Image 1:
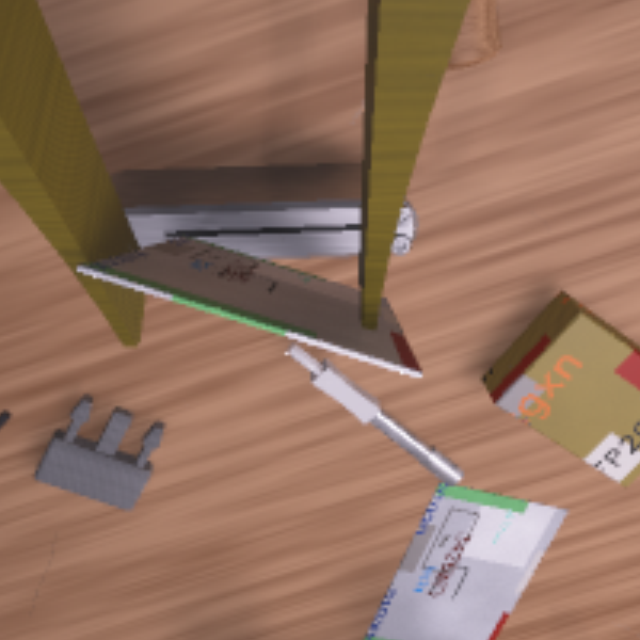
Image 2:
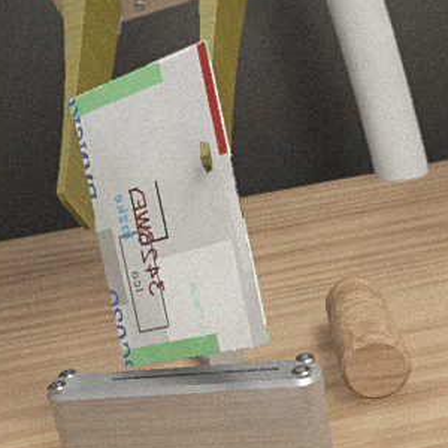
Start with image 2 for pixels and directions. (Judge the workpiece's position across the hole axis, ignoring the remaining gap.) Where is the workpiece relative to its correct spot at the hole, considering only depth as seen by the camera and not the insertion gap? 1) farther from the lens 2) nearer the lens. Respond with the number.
2
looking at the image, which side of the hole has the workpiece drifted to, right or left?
right
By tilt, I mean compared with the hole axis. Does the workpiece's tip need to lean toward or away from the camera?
It needs to lean away from the camera.
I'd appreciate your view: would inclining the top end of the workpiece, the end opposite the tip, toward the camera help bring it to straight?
Yes
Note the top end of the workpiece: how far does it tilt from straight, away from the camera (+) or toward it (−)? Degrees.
20.0°
